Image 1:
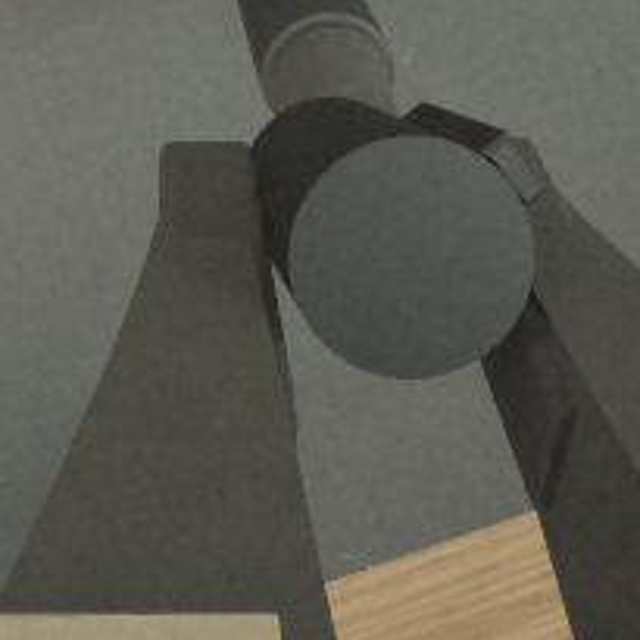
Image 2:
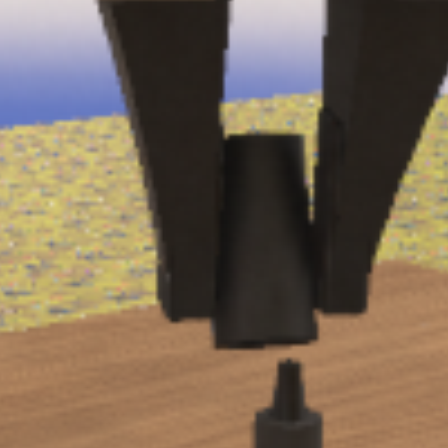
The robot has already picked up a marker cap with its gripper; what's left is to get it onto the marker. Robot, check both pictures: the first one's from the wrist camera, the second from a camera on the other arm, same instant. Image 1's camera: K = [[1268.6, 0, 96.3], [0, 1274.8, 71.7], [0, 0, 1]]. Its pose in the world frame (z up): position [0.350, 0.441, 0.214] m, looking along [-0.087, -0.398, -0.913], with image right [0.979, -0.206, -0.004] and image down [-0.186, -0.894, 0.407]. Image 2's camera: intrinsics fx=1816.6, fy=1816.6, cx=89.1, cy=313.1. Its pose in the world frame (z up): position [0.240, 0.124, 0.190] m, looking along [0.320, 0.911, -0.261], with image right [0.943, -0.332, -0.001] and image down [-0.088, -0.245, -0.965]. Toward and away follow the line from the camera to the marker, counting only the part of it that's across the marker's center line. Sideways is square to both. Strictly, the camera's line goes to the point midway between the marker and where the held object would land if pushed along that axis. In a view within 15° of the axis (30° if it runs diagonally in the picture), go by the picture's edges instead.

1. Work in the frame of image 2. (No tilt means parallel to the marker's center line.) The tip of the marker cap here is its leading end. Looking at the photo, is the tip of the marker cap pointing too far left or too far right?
It's pointing too far right.
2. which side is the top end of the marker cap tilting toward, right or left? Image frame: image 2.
left
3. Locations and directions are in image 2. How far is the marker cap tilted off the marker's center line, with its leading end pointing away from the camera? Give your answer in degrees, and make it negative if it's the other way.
-20
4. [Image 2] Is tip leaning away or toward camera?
toward
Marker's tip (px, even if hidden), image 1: (366,174)
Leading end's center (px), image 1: (330,185)
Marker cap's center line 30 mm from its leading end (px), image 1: (401,249)
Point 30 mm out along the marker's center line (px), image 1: (441,366)
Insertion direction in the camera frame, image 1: [0.00, -0.41, 0.91]
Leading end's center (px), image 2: (265,344)
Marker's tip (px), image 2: (289,362)
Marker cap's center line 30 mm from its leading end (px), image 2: (253,160)
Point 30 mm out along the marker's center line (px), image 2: (295,179)
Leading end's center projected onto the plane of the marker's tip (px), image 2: (264,362)
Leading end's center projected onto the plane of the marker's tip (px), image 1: (325,170)
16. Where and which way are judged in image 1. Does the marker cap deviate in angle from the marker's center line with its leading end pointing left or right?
Left
